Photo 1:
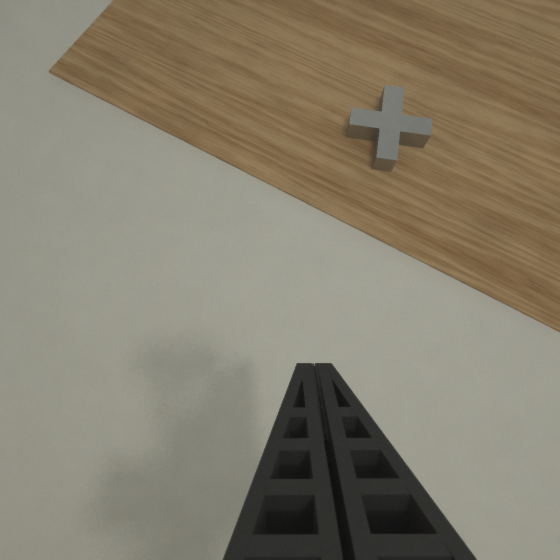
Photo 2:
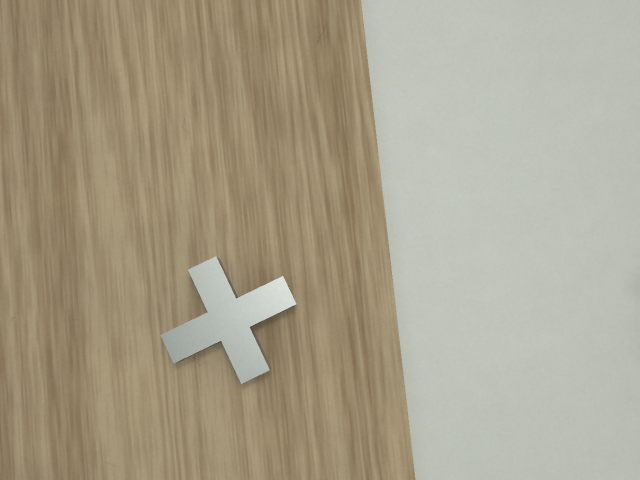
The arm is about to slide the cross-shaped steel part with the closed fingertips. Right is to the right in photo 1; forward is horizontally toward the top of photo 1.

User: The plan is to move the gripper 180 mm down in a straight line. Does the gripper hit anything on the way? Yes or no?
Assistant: Yes
